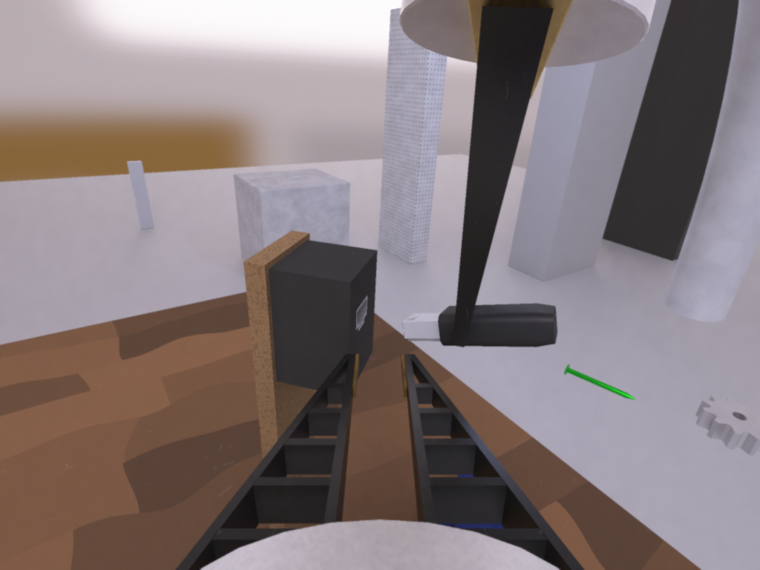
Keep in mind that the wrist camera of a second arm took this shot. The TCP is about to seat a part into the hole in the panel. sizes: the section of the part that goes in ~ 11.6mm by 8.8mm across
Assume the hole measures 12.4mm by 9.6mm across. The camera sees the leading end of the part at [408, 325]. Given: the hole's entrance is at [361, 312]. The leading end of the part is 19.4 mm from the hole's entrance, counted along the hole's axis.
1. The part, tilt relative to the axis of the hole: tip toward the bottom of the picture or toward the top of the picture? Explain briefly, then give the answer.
Tip at [408, 325]
50 mm back along its center line: [544, 324]
If it were straight, that would be at [541, 350]
The difference has a component of 25.0 px toward the top of the picture
At about 2.83 px/mm, that's 25.0 / 2.83 = 8.8 mm
Its back end leans asin(8.8 / 50) = 10° that way, so its tip points toward the bottom of the picture
Answer: Down

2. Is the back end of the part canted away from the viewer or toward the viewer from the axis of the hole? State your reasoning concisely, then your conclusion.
If it were straight, the part would be seen about 82° from end-on
It's seen about 67° from end-on
Its back end leans 82 - 67 = 15° toward the viewer, so its tip points away from the viewer
Answer: Toward

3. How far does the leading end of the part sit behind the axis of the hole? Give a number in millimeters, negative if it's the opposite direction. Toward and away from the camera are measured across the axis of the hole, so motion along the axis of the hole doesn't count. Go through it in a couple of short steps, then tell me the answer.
Tip at [408, 325], hole at [361, 312]
Gap along the axis ≈ 19.4 mm
Pushed straight in, it lands at [361, 316]
Its miss has a component of 0.9 px away from the viewer
Scale that way ≈ 0.63 px/mm
Offset = 0.9 / 0.63 = 1.4 mm
Answer: 1.4
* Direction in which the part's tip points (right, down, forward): [-0.89, 0.05, 0.44]
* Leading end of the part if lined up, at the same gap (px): [408, 321]
